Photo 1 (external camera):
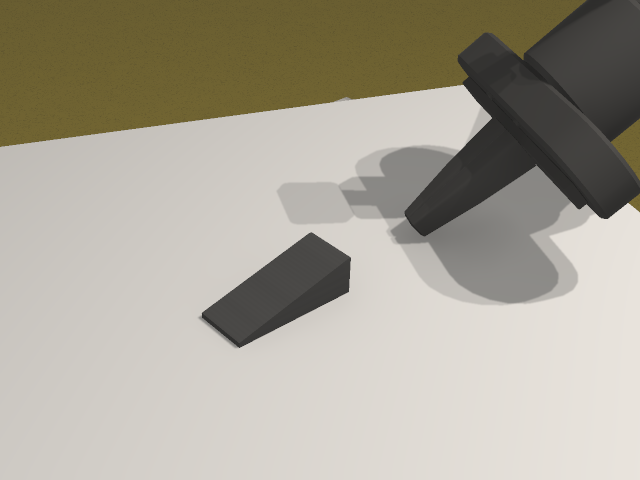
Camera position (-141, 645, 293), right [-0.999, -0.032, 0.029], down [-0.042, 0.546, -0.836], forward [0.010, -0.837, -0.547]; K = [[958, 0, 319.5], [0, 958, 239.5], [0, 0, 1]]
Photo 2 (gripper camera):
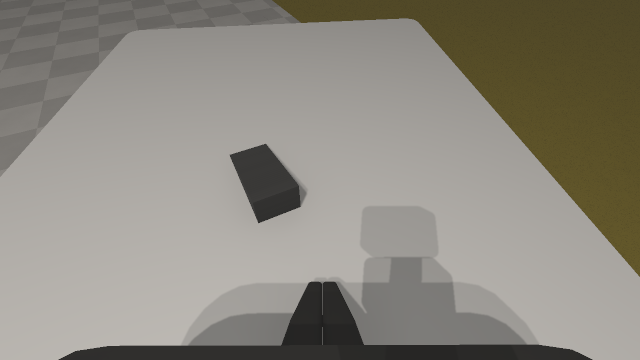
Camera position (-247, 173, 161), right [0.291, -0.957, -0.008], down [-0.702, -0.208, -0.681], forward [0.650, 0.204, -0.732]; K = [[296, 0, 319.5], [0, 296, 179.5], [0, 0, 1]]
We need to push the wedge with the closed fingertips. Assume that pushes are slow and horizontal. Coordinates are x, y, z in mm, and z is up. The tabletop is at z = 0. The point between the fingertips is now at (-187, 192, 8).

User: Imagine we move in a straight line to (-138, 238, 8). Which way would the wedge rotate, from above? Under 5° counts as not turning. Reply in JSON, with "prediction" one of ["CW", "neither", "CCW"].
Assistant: {"prediction": "neither"}
